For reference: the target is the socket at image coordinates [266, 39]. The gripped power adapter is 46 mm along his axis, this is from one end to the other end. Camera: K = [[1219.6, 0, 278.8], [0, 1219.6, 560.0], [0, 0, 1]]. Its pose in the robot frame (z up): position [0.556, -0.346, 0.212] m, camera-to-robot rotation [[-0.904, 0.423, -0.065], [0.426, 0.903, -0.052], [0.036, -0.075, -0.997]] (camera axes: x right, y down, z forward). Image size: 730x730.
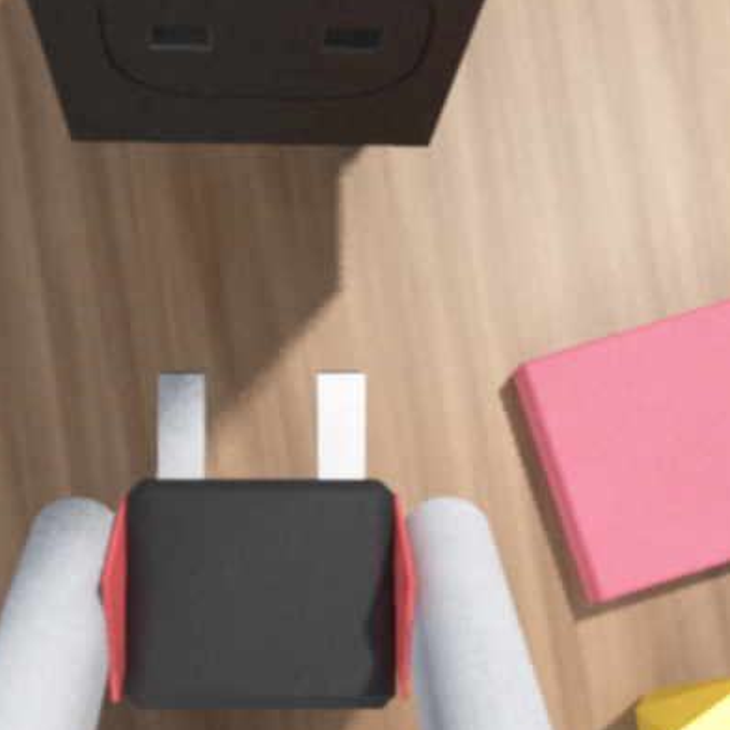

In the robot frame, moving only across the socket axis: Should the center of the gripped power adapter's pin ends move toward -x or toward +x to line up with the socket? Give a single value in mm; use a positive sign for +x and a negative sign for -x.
-0.2
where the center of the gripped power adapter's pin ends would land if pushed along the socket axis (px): [261, 107]
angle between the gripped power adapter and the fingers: 55°
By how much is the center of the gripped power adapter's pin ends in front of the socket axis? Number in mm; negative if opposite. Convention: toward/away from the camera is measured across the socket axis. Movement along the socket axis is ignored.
-19.1
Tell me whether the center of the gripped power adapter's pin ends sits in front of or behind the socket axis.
behind
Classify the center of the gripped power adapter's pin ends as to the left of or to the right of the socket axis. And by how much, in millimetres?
left, 0.6 mm
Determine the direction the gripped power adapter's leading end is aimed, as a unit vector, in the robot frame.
[-0.43, -0.90, 0.00]
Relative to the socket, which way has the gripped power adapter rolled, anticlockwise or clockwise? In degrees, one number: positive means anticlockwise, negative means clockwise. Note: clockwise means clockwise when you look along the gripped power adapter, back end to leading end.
+2
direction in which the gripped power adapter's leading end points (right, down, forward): [0.00, -1.00, 0.07]
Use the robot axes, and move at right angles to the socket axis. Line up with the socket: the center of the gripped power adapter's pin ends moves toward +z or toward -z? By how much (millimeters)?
+z, 19.2 mm
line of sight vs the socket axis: 63°
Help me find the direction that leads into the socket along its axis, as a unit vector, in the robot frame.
[-0.43, -0.90, 0.00]
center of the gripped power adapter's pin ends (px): [261, 373]
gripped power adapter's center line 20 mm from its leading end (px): [261, 516]
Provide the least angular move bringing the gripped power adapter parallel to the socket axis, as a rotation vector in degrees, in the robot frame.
[0, 0, 0]
